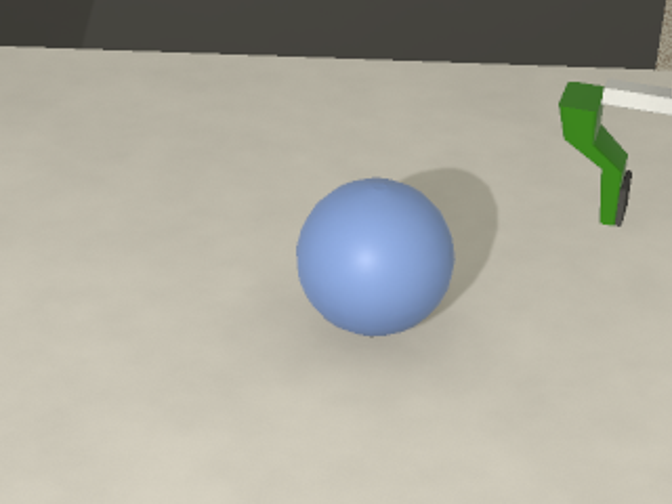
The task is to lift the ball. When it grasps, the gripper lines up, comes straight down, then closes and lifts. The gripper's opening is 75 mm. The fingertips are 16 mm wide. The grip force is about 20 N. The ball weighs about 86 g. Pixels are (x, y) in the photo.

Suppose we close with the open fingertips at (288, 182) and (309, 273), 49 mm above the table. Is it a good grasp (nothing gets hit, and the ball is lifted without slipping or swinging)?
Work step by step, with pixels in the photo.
Way in: clear.
The fingers overlap it by 5 mm from their tips.
They only catch its edge, so the first finger pushes it aside.
Answer: No.
